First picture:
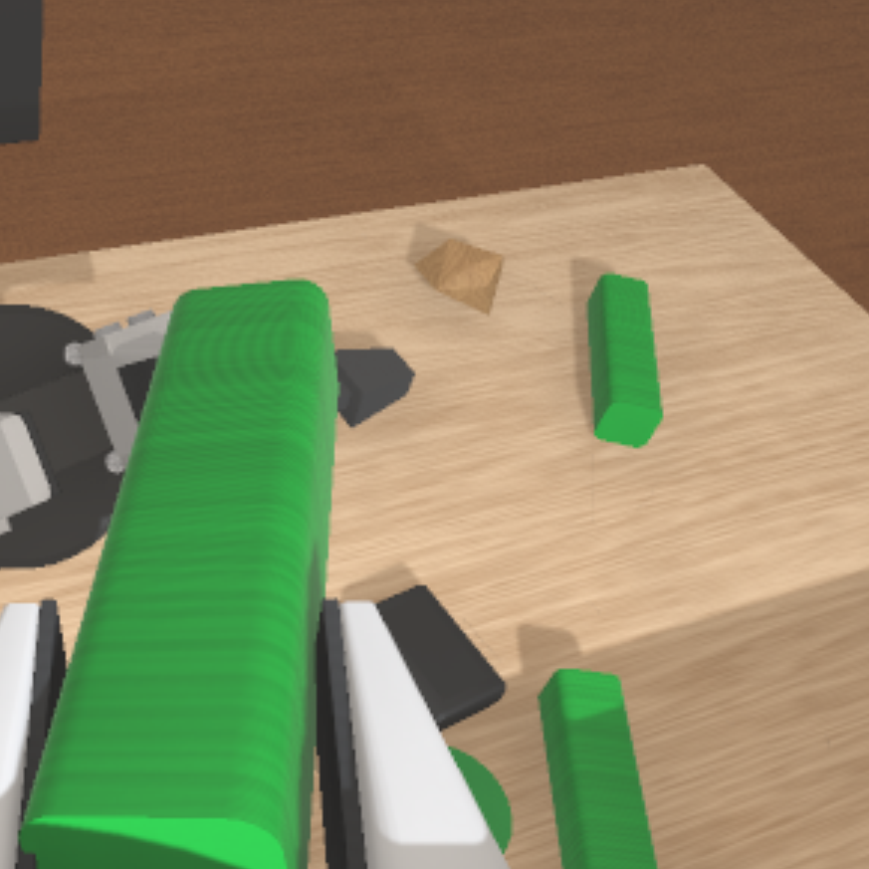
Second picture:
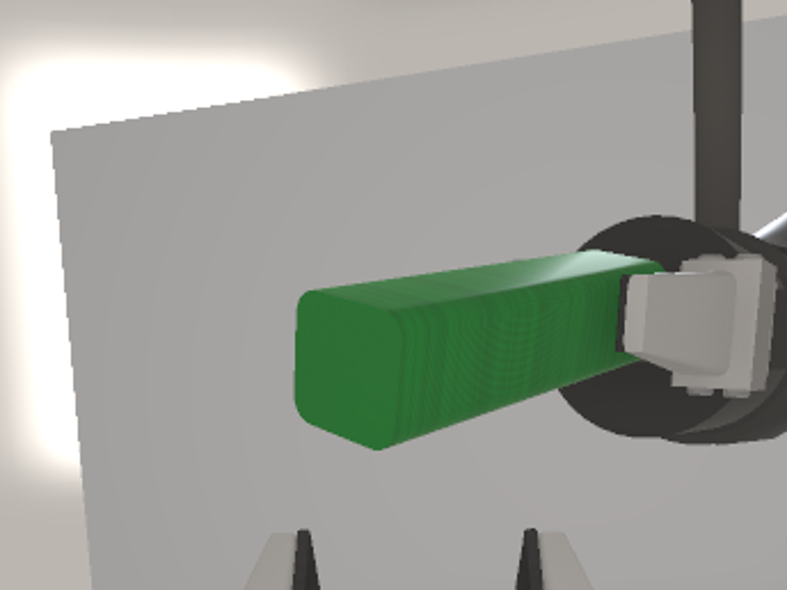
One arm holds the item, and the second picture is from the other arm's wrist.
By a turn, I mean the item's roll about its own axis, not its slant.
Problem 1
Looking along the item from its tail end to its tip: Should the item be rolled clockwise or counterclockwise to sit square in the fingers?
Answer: clockwise
